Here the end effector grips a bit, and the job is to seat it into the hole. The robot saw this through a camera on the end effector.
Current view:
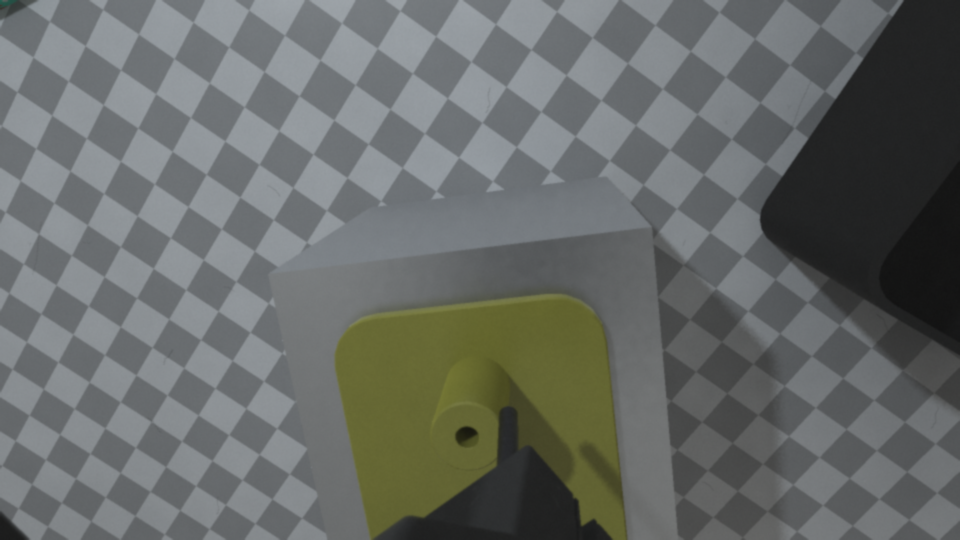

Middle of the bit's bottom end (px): (508, 413)
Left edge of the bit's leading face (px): (498, 412)
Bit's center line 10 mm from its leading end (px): (507, 443)
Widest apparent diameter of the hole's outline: 24 px
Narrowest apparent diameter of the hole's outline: 21 px
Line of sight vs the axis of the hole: 29 deg
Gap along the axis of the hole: 2.1 mm
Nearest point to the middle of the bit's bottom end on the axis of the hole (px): (466, 443)
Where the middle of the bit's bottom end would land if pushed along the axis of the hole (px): (508, 408)
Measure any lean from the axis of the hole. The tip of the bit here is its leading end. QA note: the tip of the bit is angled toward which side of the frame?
Left
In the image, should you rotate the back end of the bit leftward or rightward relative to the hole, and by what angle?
Leftward, 2°
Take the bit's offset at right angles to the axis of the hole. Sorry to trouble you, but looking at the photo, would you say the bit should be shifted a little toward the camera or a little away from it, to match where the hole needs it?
away
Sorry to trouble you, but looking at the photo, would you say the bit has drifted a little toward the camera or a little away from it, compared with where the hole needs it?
toward
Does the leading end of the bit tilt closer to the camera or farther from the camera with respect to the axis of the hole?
Closer
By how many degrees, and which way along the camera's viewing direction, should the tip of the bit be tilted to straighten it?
2° away from the camera
